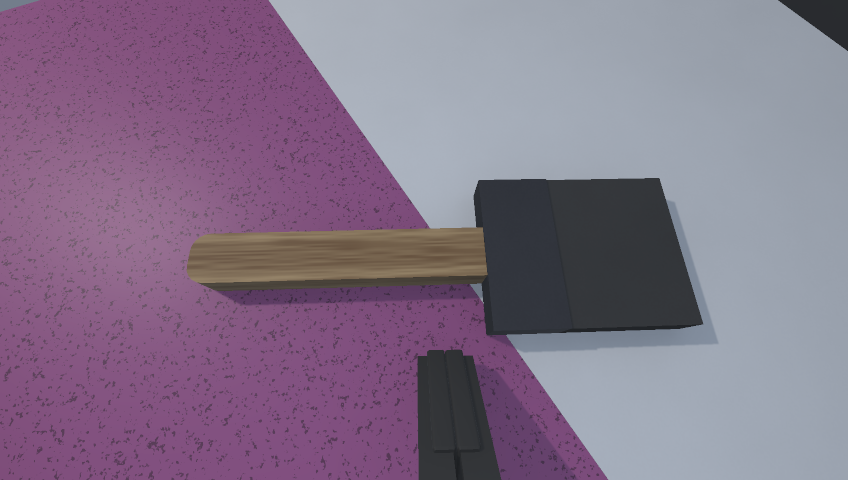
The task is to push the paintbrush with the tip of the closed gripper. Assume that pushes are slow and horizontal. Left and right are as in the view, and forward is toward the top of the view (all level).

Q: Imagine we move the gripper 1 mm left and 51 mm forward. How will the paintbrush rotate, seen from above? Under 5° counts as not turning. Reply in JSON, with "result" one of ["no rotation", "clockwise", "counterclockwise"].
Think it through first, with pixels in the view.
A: The push goes from (444, 364) to (439, 224).
In the view, it goes mostly up.
The center of mass is at (493, 255).
The push's line passes left of the center of mass.
Pushing up, left of the center of mass, turns it clockwise.
Answer: {"result": "clockwise"}
